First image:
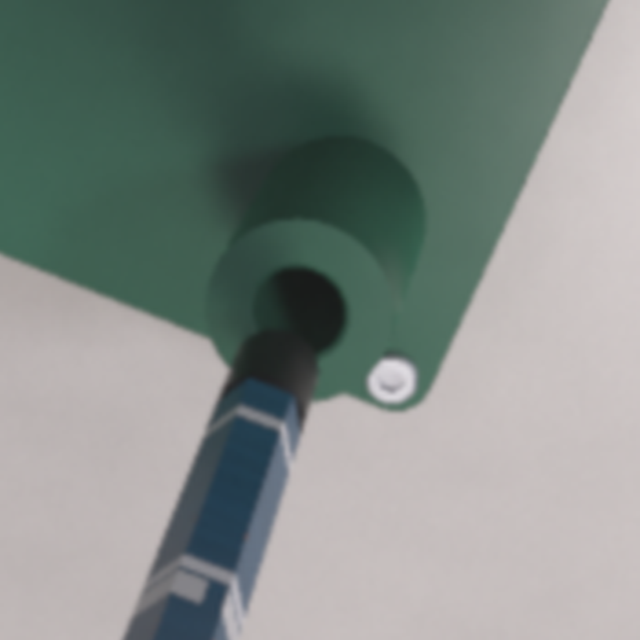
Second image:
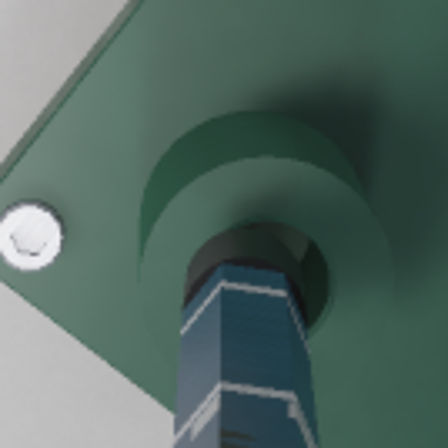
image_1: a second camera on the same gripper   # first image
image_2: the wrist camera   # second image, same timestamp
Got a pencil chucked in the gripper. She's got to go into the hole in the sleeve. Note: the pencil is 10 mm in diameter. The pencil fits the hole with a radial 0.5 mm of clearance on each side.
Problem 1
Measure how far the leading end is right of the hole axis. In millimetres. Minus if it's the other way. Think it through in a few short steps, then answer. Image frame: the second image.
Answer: Leading end at (243, 284), hole at (267, 284)
Gap along the axis ≈ 8.4 mm
Pushed straight in, it lands at (240, 265)
Its miss has a component of 27.0 px left
Scale that way ≈ 11.49 px/mm
Offset = 27.0 / 11.49 = 2.3 mm
=> -2.3
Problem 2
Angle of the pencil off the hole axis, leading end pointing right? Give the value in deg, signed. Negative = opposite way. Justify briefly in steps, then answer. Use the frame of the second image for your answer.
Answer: Leading end at (243, 284)
30 mm back along its center line: (245, 373)
If it were straight, that would be at (259, 363)
The difference has a component of 13.6 px left
At about 13.62 px/mm, that's 13.6 / 13.62 = 1.0 mm
Its rear end leans asin(1.0 / 30) = 2° that way, so its leading end points right
=> 2
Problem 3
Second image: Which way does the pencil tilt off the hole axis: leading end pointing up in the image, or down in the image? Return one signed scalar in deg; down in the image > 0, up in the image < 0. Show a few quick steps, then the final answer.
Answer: Leading end at (243, 284)
30 mm back along its center line: (245, 373)
If it were straight, that would be at (259, 363)
The difference has a component of 10.0 px down in the image
At about 13.38 px/mm, that's 10.0 / 13.38 = 0.7 mm
Its rear end leans asin(0.7 / 30) = 1° that way, so its leading end points up in the image
=> -1
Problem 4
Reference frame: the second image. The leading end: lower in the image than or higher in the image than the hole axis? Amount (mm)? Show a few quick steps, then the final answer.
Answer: Leading end at (243, 284), hole at (267, 284)
Gap along the axis ≈ 8.4 mm
Pushed straight in, it lands at (240, 265)
Its miss has a component of 19.9 px up in the image
Scale that way ≈ 11.39 px/mm
Offset = 19.9 / 11.39 = 1.7 mm
=> 1.7 mm higher
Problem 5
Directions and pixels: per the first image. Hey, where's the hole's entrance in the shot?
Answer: (298, 314)
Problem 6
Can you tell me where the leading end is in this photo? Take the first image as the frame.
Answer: (277, 366)
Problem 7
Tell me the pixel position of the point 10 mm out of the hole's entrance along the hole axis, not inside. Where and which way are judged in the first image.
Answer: (282, 349)
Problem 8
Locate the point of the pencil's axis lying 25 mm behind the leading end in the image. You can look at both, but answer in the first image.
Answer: (240, 471)
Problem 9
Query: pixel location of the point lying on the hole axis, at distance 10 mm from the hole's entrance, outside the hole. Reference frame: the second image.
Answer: (272, 308)
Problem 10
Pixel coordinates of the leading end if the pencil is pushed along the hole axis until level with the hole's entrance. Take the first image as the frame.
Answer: (290, 336)
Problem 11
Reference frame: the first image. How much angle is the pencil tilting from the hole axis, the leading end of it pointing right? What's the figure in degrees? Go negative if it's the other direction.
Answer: -2
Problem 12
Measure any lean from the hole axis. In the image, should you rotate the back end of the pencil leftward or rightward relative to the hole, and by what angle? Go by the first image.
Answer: Leftward, 2°
